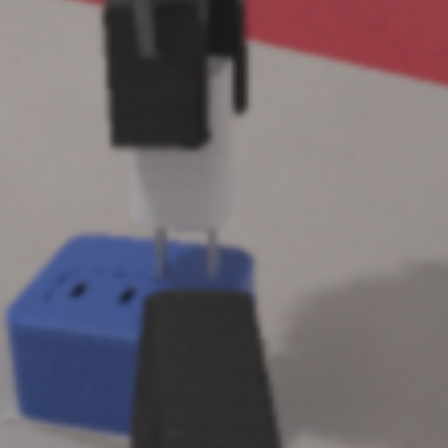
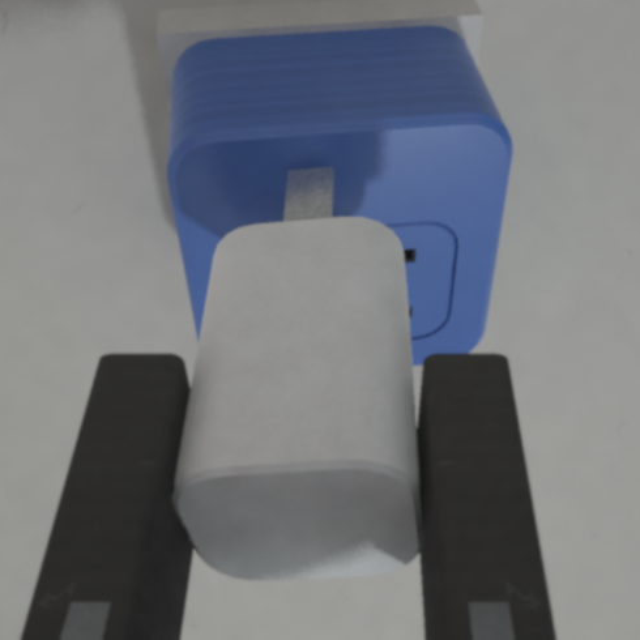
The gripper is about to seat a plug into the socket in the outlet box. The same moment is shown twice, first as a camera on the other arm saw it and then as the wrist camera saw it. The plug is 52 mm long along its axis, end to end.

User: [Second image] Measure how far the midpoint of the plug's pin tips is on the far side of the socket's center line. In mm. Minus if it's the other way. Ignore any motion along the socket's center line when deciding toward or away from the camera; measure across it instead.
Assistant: -20

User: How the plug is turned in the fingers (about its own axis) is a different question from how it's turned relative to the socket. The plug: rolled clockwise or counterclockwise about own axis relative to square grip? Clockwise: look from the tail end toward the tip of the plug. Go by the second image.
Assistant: Counterclockwise

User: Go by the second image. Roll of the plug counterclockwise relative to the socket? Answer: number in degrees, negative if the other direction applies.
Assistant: +6

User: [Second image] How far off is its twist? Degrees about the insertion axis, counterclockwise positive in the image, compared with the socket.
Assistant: +6

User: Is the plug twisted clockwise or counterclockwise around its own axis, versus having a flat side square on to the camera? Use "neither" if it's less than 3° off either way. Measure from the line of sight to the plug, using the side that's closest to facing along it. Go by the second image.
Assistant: Counterclockwise

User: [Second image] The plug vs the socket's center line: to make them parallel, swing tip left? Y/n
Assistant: Yes

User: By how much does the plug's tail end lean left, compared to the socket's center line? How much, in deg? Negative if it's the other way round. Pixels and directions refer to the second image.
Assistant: +7
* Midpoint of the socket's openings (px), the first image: [103, 292]
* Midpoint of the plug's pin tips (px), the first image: [188, 276]
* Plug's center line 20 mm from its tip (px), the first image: [184, 198]
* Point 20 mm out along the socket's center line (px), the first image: [96, 217]
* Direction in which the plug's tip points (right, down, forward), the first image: [0.08, 0.96, 0.27]
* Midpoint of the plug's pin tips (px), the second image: [317, 206]
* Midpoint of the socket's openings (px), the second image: [390, 287]
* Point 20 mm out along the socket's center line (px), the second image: [412, 380]
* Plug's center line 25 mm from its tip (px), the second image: [311, 333]
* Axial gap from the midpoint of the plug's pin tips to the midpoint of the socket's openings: 1 mm
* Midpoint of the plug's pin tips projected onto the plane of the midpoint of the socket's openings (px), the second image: [317, 203]
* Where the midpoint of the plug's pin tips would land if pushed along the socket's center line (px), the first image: [188, 278]

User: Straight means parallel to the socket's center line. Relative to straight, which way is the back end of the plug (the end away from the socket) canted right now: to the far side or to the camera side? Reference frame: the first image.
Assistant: Far side
